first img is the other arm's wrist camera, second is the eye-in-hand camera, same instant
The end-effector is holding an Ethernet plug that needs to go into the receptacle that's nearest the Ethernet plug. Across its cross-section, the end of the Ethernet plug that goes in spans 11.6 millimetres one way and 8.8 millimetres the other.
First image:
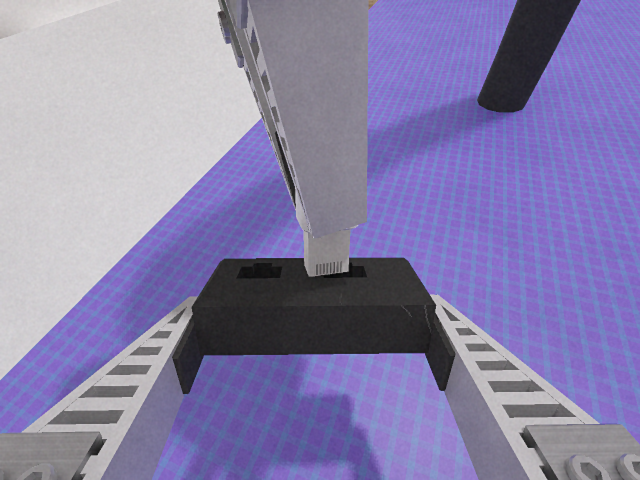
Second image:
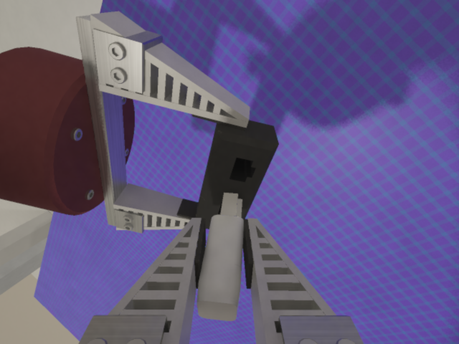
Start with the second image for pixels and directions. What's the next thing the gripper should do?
Swing the Ethernet plug's tail end 4 degrees to the right, pivoting on its leading end. Twist it 13 degrees clockwise, as seen from its tail end. Move the Ethernet plug 1.5 mm to the left and 5.2 mm away from the viewer. Then push it straight in.
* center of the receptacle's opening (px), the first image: x=344, y=271
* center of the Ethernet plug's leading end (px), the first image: x=325, y=268
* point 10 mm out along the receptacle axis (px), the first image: x=345, y=240
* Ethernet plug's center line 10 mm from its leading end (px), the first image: x=326, y=238
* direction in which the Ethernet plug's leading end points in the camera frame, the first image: [0.00, 0.89, 0.45]
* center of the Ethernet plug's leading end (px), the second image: x=230, y=201
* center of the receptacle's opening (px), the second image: x=227, y=207
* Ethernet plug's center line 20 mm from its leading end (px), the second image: x=226, y=236
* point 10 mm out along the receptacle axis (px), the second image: x=227, y=223
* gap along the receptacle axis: 0.8 mm
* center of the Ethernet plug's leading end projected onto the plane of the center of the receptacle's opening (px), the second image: x=230, y=200
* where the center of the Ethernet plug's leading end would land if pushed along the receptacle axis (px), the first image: x=325, y=271

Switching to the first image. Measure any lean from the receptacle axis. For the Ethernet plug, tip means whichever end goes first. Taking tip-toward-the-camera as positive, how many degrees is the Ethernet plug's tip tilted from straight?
-5 degrees

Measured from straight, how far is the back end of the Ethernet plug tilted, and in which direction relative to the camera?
5°, toward the camera
